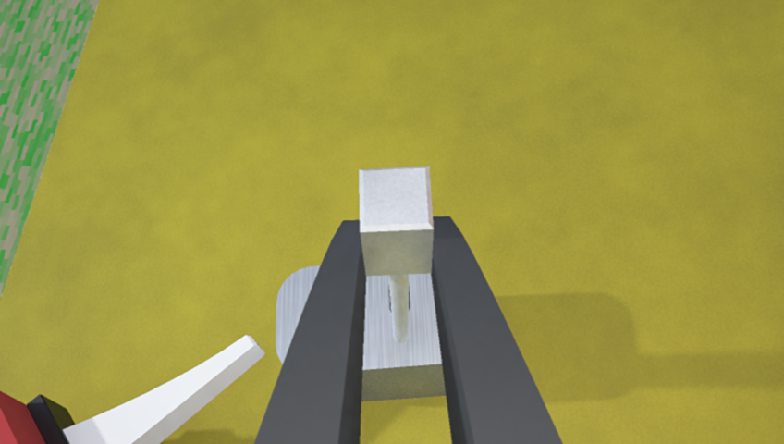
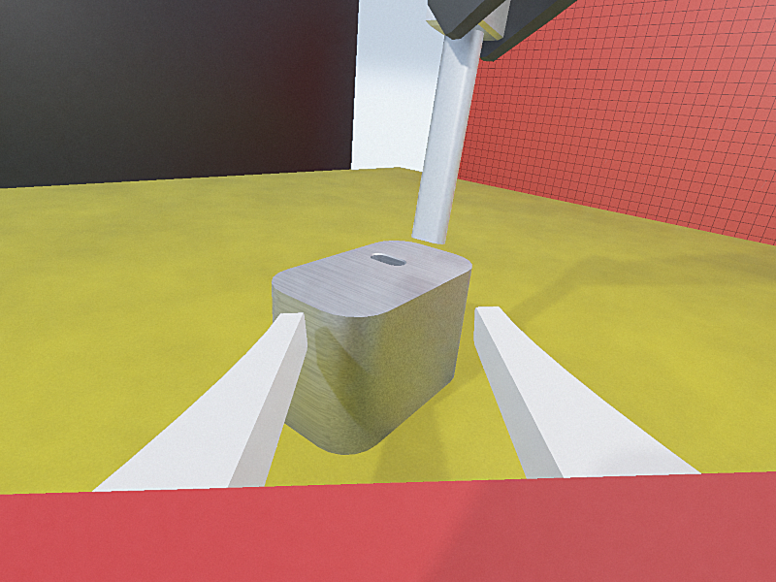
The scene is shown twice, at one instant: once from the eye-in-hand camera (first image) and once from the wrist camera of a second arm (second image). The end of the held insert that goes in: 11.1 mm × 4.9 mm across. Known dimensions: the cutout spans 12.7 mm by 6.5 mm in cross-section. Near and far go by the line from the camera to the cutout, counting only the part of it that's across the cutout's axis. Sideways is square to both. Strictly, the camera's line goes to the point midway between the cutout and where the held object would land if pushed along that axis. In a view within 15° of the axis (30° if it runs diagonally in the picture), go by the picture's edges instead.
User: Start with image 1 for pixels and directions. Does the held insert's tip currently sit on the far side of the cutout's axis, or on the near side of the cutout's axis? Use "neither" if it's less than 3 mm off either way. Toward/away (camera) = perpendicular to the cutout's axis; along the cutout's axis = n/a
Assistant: near side

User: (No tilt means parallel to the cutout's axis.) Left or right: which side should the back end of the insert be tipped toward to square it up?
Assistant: Left

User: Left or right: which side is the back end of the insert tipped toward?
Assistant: Right

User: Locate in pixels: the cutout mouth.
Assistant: (399, 296)

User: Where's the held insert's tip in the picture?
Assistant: (400, 326)

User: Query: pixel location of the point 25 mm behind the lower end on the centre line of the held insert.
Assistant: (399, 295)

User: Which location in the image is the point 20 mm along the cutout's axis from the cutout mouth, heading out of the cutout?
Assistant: (389, 273)

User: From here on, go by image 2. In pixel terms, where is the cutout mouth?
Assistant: (387, 259)

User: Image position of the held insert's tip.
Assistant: (428, 240)

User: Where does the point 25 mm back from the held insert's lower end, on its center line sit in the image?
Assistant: (442, 155)

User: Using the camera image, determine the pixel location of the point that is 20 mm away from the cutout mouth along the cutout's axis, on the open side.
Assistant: (392, 198)

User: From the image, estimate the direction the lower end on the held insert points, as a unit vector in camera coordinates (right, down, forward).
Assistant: [-0.15, 0.95, 0.27]

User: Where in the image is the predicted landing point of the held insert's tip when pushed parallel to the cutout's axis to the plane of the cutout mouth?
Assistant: (424, 269)

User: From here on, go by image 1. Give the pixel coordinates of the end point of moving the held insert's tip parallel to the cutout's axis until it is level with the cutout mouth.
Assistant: (405, 335)

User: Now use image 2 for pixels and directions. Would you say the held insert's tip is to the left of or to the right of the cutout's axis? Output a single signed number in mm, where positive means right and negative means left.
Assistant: 12.0

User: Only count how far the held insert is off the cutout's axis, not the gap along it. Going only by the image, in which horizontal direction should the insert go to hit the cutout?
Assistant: Leftward
